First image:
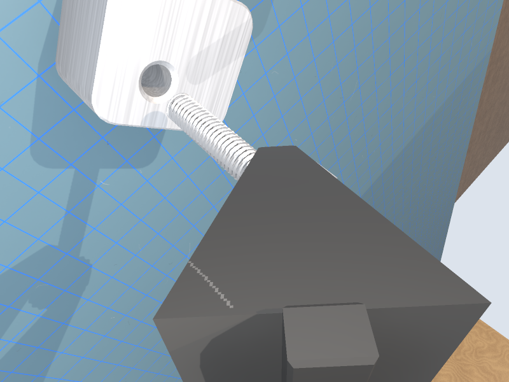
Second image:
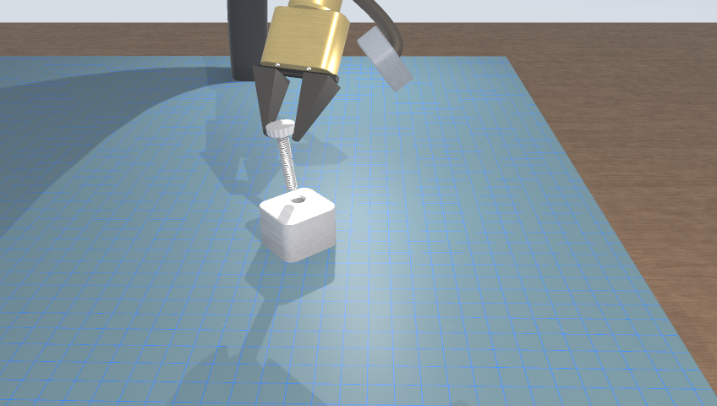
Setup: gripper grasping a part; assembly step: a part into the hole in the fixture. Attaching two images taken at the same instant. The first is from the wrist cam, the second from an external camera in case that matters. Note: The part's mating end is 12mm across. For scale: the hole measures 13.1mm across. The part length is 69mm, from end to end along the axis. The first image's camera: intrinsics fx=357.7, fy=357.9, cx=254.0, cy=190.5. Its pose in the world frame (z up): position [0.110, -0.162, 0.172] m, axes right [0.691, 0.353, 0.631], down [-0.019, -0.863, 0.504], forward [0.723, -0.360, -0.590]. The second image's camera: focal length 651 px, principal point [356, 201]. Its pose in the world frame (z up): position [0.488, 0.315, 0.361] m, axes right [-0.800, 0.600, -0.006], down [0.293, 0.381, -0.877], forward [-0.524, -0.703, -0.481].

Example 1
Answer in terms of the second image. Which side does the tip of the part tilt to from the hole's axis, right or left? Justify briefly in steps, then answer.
Tip at [291, 188]
50 mm back along its center line: [283, 142]
If it were straight, that would be at [289, 142]
The difference has a component of 5.5 px left
At about 1.03 px/mm, that's 5.5 / 1.03 = 5.3 mm
Its rear end leans asin(5.3 / 50) = 6° that way, so its tip points right
=> Right
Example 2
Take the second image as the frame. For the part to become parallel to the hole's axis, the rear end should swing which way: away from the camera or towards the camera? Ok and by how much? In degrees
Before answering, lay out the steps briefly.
If it were straight, the part would be seen about 63° from end-on
It's seen about 66° from end-on
Its rear end leans 66 - 63 = 3° away from the camera, so its tip points towards the camera
=> Towards, 3 degrees
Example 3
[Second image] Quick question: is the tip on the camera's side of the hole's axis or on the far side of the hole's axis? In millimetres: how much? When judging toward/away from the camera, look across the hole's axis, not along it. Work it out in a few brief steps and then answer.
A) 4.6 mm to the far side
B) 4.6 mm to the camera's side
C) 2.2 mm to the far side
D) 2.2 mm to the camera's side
The second image: tip at [291, 188], hole at [297, 199]
The first image: tip at [179, 106], hole at [159, 82]
Let g be the gap along the axis, d the offset away from the second image's camera, and s the offset to the right in the second image
s ≈ -5.5 mm
In the second image it looks 11.5 mm out along the axis: 0.88 g + 0.47 d = 11.5
In the first image it looks 3.2 mm across the axis (down is positive): 0.98 d - 0.19 s = 3.2
Solving: g = 11.9 mm, d = 2.2 mm
=> C
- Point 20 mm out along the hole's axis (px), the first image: [185, 100]
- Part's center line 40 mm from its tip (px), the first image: [244, 163]
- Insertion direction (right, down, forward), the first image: [-0.63, -0.50, 0.59]
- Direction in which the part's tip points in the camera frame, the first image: [-0.64, -0.58, 0.50]
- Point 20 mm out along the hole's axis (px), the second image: [296, 181]
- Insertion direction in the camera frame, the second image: [0.01, 0.88, 0.48]
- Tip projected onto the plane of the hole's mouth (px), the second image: [292, 198]
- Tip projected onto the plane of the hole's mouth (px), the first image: [164, 95]
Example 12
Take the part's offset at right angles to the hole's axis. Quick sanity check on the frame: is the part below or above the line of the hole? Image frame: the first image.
Below
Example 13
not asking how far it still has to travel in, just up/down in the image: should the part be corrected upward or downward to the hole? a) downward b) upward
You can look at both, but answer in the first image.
b
